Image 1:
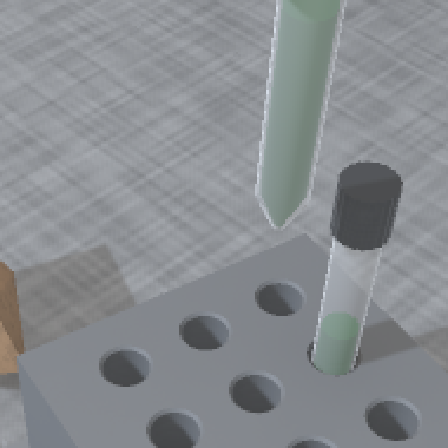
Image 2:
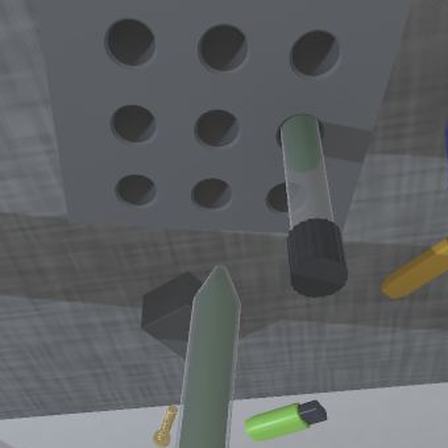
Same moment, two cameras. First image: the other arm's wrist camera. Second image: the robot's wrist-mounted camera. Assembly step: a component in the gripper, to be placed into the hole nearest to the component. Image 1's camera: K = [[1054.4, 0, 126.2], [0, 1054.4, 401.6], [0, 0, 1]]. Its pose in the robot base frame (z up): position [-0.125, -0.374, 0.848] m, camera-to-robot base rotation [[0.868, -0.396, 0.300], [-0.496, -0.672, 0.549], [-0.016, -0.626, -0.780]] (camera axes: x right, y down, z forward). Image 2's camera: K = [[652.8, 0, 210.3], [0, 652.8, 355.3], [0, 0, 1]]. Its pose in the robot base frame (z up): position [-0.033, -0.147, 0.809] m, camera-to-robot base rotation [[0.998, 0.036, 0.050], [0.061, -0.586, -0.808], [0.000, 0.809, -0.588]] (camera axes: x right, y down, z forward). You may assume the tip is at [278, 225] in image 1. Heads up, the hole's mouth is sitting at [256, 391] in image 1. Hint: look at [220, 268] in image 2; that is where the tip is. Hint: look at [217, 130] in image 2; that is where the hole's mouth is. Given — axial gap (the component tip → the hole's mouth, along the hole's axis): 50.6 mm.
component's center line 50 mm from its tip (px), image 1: [309, 14]
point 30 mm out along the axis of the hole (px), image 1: [268, 300]
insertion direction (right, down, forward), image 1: [0.02, 0.63, 0.78]
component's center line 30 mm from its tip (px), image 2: [208, 389]
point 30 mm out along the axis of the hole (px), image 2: [218, 206]
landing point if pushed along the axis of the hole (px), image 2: [219, 129]
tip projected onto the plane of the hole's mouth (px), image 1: [257, 390]
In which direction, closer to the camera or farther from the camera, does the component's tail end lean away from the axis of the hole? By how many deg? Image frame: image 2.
farther, 6°
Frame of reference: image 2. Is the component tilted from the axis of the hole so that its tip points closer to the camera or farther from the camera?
closer
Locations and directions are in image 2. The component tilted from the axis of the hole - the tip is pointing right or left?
right
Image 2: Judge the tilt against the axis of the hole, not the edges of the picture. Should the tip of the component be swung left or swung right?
It should be swung left.
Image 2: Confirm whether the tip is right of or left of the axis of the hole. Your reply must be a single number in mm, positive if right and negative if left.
0
